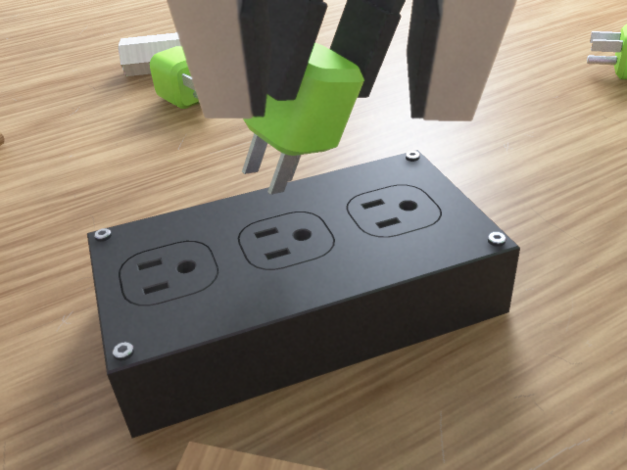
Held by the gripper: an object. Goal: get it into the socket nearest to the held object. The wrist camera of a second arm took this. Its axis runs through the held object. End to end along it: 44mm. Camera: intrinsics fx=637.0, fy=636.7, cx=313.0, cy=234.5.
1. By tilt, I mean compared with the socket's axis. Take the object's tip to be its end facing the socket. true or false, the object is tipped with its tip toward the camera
true

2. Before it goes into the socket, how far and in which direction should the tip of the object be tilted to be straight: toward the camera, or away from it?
4.6° away from the camera

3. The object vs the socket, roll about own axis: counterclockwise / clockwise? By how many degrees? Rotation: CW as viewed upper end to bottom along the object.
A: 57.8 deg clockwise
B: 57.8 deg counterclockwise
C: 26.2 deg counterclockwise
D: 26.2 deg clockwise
C

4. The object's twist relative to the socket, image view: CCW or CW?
CCW

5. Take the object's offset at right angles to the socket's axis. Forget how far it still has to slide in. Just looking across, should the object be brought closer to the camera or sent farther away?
closer

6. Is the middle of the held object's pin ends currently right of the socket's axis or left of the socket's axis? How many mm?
left, 2.0 mm

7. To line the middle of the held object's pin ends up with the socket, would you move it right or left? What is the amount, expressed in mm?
right, 2.0 mm
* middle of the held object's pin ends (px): (273, 180)
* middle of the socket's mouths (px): (285, 239)
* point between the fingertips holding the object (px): (308, 87)
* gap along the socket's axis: 19.9 mm
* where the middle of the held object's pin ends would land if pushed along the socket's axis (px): (279, 228)
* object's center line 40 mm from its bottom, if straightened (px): (259, 65)
